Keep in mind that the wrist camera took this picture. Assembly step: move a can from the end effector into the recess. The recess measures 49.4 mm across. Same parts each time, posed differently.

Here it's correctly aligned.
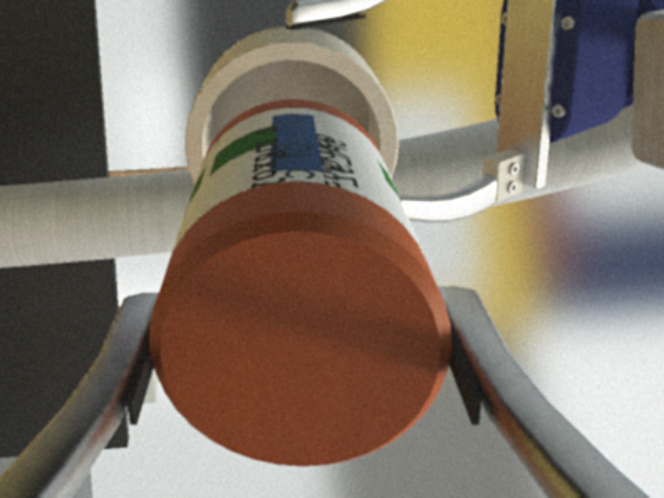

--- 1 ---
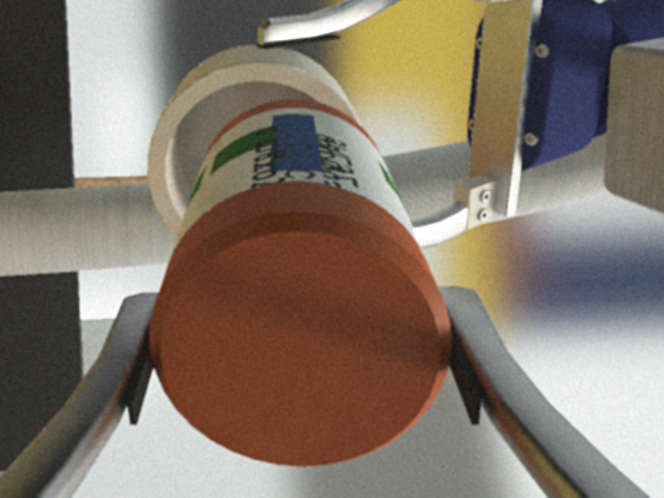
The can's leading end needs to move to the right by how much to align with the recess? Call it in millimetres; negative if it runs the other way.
-8.2
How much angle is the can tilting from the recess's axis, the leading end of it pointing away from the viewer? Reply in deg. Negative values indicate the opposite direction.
-1
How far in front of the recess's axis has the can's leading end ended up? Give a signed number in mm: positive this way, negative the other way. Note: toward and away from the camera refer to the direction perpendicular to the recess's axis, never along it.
2.5
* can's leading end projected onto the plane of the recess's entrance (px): [288, 162]

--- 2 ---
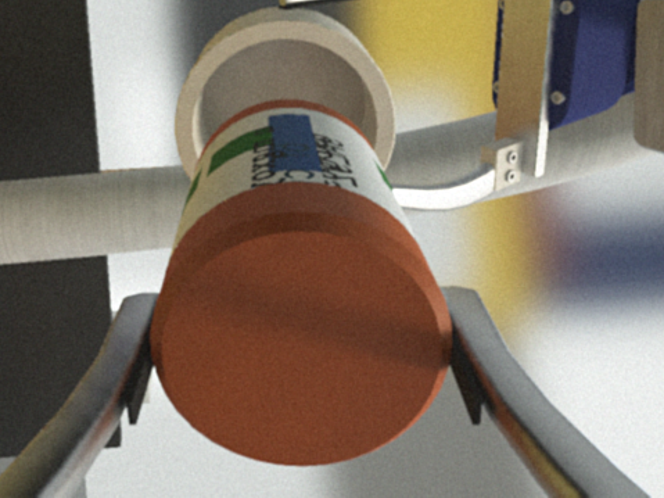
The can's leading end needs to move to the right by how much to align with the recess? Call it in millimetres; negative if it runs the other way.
0.0
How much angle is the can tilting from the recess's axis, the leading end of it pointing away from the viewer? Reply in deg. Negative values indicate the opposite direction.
0
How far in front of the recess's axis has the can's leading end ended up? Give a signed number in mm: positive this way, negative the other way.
-6.4
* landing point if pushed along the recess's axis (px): [285, 153]

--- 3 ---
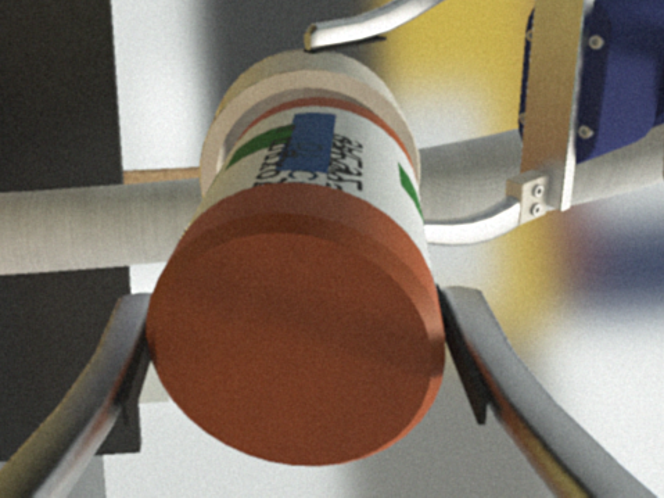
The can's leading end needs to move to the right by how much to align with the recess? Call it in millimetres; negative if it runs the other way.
-2.6
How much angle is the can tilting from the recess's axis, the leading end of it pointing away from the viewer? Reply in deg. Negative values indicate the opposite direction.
0
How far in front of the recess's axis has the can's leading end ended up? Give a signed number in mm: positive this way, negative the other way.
6.2
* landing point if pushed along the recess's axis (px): [316, 155]

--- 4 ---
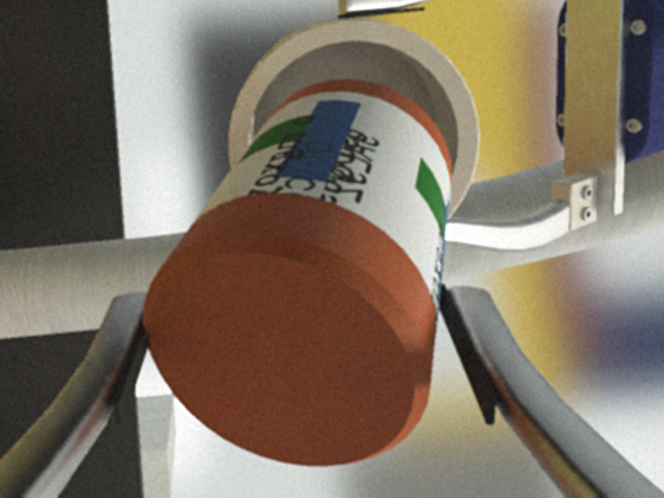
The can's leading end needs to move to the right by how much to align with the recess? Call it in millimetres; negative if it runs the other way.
0.6
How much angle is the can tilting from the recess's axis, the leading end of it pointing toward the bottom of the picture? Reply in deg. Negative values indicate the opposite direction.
-14
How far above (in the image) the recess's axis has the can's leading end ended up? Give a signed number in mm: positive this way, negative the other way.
-3.4
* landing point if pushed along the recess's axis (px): [348, 160]

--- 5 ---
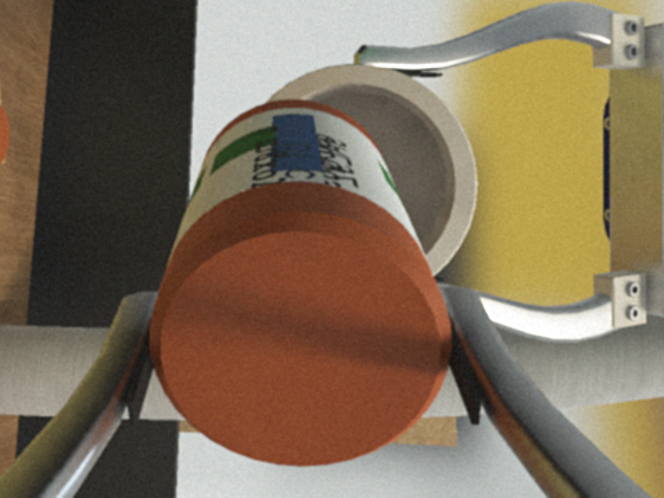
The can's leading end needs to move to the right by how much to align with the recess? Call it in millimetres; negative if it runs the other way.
13.1
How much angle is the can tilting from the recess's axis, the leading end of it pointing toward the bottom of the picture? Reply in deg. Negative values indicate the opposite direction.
-19
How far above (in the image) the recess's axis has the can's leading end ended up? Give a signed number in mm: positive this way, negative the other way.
-0.4
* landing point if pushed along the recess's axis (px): [297, 184]

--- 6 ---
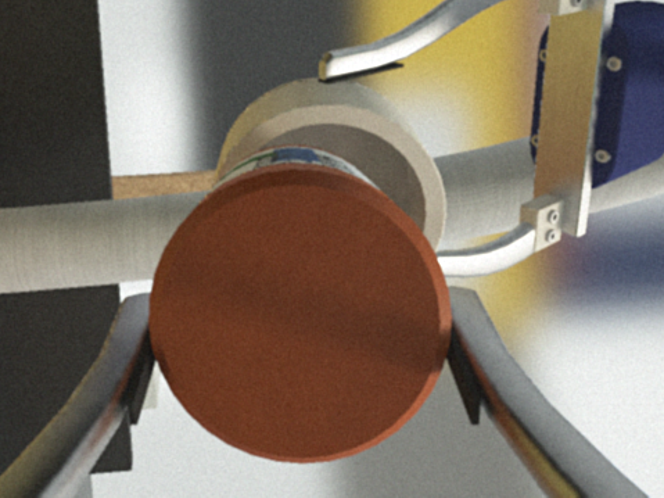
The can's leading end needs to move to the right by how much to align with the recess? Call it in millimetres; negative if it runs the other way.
8.4
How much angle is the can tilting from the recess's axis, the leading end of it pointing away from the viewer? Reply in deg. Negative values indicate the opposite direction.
15
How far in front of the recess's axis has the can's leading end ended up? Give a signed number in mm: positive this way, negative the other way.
-0.1
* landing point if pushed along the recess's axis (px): [292, 220]

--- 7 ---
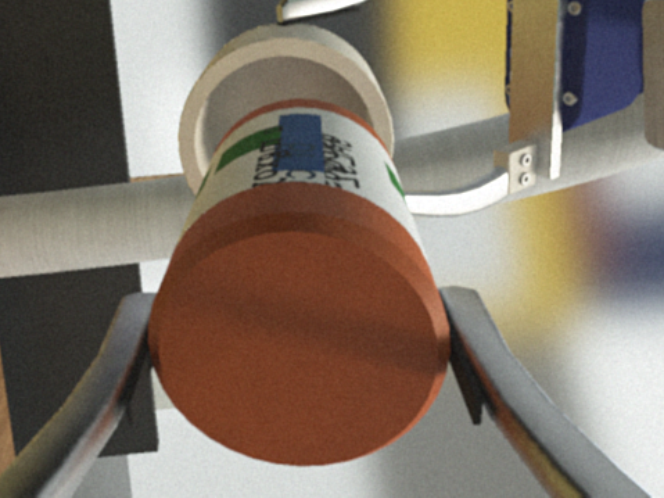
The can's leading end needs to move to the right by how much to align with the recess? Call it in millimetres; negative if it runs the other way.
-4.8
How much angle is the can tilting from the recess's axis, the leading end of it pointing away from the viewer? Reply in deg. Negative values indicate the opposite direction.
0
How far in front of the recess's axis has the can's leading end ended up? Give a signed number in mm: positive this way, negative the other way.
-1.1
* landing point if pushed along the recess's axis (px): [300, 150]
